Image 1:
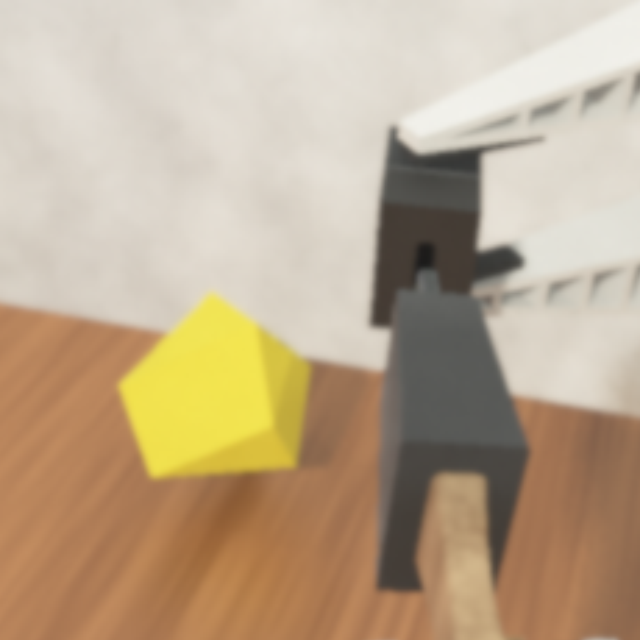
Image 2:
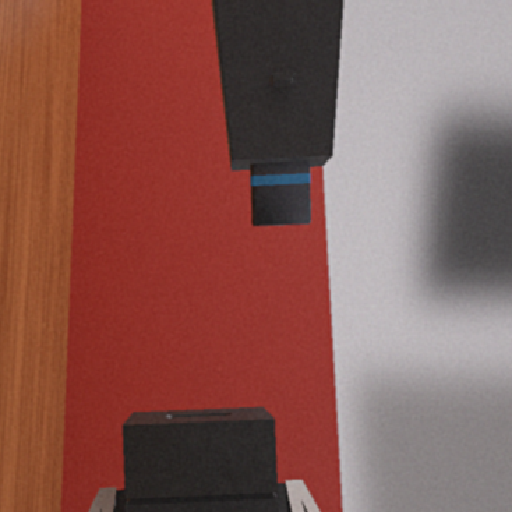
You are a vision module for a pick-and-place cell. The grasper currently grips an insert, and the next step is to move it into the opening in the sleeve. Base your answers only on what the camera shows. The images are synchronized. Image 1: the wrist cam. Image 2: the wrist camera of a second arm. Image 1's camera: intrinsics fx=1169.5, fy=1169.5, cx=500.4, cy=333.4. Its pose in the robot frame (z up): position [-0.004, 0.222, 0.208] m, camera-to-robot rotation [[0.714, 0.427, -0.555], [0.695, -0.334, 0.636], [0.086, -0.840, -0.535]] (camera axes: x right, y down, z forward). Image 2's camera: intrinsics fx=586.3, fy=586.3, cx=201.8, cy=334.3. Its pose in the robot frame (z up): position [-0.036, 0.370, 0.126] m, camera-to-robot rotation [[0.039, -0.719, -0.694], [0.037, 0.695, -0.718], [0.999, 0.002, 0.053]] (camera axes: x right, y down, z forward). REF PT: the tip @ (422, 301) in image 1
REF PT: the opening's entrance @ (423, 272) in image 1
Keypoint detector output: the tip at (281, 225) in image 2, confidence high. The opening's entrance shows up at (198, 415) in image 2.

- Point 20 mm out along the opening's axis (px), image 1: (417, 359)
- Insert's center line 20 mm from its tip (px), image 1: (437, 417)
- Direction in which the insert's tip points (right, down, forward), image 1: [-0.12, -0.58, 0.80]
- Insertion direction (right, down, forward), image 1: [-0.02, -0.57, 0.82]
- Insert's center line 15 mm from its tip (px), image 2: (278, 117)
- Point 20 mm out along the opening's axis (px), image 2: (193, 274)
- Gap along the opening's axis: 0.027 m
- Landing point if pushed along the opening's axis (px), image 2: (288, 411)
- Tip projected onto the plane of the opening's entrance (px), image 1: (430, 187)

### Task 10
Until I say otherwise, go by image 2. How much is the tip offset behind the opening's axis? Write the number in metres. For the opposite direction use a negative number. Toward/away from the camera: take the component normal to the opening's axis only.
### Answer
0.001

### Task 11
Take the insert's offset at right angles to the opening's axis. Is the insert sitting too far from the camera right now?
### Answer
Yes

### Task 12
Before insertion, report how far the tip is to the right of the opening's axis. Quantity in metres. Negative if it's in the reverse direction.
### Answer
0.013

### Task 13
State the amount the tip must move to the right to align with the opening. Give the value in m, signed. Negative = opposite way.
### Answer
-0.013

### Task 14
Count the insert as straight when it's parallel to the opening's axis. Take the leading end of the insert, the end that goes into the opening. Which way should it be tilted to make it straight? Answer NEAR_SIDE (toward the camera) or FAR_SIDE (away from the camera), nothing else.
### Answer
NEAR_SIDE

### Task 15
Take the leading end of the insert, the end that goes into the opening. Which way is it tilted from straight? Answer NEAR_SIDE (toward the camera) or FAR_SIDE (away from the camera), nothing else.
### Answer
FAR_SIDE

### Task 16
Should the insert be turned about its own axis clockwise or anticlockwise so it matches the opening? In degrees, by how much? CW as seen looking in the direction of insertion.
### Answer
3° anticlockwise

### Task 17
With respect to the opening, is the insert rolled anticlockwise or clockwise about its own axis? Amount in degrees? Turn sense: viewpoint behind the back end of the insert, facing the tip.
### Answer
3° clockwise
